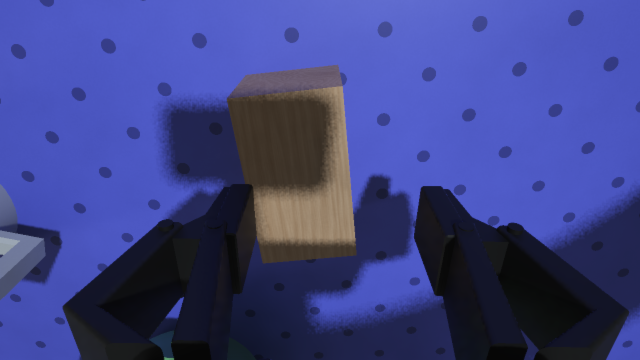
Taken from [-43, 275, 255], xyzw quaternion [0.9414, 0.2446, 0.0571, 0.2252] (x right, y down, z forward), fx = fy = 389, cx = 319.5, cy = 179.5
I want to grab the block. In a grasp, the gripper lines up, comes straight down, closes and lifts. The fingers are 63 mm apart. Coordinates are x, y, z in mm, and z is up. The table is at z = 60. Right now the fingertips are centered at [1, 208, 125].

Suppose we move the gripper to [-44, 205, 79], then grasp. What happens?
A finger hits the block on the way in.

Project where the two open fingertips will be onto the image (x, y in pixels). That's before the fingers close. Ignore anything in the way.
[181, 125] and [314, 127]

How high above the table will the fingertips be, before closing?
19 mm

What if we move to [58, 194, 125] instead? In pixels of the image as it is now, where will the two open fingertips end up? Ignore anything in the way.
[360, 290] and [505, 291]

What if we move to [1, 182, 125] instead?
[228, 258] and [380, 259]

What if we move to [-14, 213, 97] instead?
[238, 156] and [381, 157]

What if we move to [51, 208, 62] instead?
[353, 190] and [465, 191]

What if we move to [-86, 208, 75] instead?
[97, 73] and [235, 74]

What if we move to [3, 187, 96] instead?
[248, 214] and [380, 215]

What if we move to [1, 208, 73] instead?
[270, 157] and [394, 158]
